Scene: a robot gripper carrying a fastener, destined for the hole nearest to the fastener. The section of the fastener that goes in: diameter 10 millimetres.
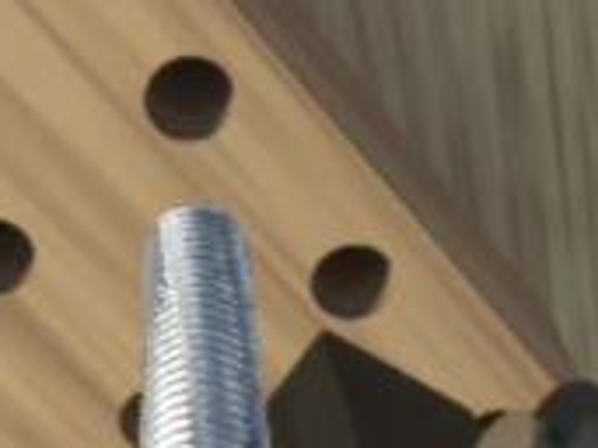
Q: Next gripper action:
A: It's lined up and straight, so slide it straight in.
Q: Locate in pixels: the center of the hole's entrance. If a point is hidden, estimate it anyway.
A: (189, 99)
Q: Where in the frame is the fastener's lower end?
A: (196, 246)
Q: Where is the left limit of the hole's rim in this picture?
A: (143, 101)
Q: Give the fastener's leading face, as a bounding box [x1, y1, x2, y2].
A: [146, 201, 246, 290]
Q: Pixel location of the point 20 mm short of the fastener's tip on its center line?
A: (200, 355)
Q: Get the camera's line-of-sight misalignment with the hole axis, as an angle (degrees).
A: 22 degrees
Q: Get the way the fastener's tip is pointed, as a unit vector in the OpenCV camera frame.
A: [0.00, -0.53, 0.85]
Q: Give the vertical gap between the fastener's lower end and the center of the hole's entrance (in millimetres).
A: 37.3 mm
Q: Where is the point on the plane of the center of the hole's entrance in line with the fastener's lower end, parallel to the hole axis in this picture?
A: (189, 99)
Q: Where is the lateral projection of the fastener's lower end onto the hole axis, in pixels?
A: (196, 246)
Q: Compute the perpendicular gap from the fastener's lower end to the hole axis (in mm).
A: 0.0 mm
